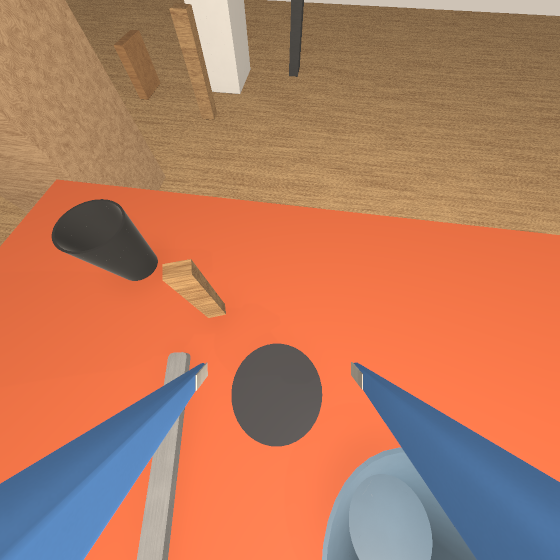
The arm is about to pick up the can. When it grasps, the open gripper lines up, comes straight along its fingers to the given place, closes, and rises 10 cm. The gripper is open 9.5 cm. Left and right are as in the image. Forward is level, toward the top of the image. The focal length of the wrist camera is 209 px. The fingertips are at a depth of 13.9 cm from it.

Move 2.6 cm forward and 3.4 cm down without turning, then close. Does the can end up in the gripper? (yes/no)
no

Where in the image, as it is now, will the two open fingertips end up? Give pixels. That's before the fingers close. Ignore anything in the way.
(225, 337) and (334, 337)

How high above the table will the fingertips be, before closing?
10.9 cm

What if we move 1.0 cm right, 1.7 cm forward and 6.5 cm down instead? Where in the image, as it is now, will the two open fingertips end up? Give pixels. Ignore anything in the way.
(241, 352) and (338, 351)

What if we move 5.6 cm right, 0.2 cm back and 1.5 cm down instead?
(291, 372) and (422, 372)

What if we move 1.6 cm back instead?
(204, 396) and (354, 396)

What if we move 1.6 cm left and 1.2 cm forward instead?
(187, 349) and (325, 349)

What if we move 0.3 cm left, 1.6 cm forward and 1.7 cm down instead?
(214, 347) and (337, 346)

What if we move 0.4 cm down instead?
(209, 369) and (349, 368)

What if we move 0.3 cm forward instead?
(208, 363) and (350, 363)

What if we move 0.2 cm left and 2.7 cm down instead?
(215, 370) and (337, 369)
